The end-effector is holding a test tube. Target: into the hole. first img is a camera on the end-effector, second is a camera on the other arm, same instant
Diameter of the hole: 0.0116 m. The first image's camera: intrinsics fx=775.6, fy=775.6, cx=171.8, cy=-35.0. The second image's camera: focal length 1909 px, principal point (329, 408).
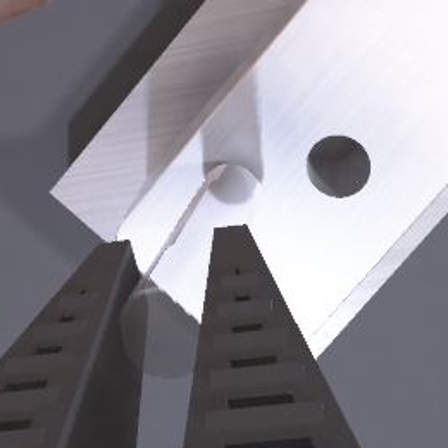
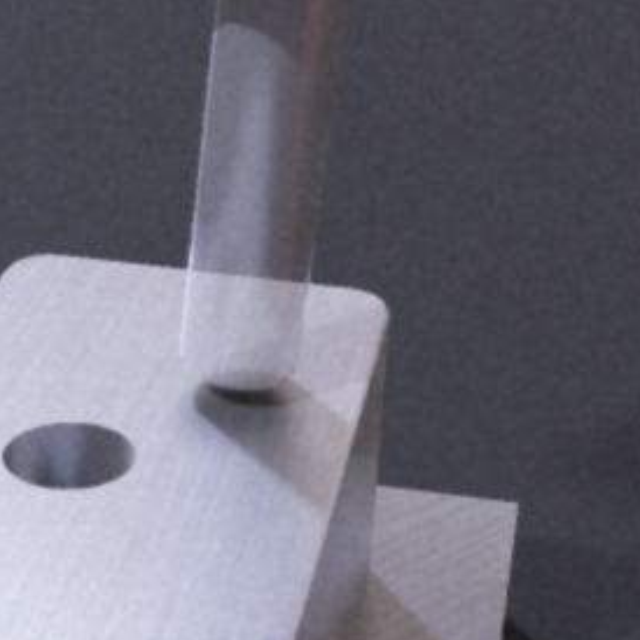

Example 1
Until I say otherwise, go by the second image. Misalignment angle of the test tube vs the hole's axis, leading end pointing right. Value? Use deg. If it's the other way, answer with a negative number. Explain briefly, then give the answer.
Leading end at (238, 366)
30 mm back along its center line: (276, 52)
If it were straight, that would be at (248, 55)
The difference has a component of 28.2 px right
At about 11.68 px/mm, that's 28.2 / 11.68 = 2.4 mm
Its tail end leans asin(2.4 / 30) = 5° that way, so its leading end points left
Answer: -5
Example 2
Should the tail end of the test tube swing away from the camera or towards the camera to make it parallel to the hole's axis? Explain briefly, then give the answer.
If it were straight, the test tube would be seen about 62° from end-on
It's seen about 65° from end-on
Its tail end leans 65 - 62 = 3° away from the camera, so its leading end points towards the camera
Answer: Towards
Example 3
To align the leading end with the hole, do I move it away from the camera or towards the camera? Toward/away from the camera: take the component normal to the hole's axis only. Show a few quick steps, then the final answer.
The second image: leading end at (238, 366), hole at (69, 455)
The first image: leading end at (232, 192), hole at (338, 166)
Let g be the gap along the axis, d the offset away from the second image's camera, and s the offset to the right in the second image
s ≈ 15.0 mm
In the second image it looks 8.0 mm out along the axis: 0.86 g + 0.51 d - 0.03 s = 8.0
In the first image it looks -19.6 mm across the axis (right is positive): -0.63 d - 0.78 s = -19.6
Solving: g = 2.4 mm, d = 12.5 mm
Answer: Towards
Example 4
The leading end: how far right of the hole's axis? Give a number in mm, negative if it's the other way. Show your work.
Leading end at (238, 366), hole at (69, 455)
Gap along the axis ≈ 2.2 mm
Pushed straight in, it lands at (237, 387)
Its miss has a component of 167.0 px right
Scale that way ≈ 11.14 px/mm
Offset = 167.0 / 11.14 = 15.0 mm
Answer: 15.0
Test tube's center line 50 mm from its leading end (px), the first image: (166, 326)
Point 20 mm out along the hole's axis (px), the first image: (346, 203)
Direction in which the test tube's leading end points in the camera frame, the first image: [0.24, -0.04, 0.97]
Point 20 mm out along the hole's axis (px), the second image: (66, 244)
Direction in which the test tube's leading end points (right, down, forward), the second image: [-0.13, 0.89, 0.44]
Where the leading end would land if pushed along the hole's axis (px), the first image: (233, 188)
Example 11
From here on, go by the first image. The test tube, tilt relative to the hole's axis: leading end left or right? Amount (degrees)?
Right, 5°
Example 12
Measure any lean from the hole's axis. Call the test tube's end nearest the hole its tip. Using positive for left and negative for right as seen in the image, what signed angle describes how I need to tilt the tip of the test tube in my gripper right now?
5°
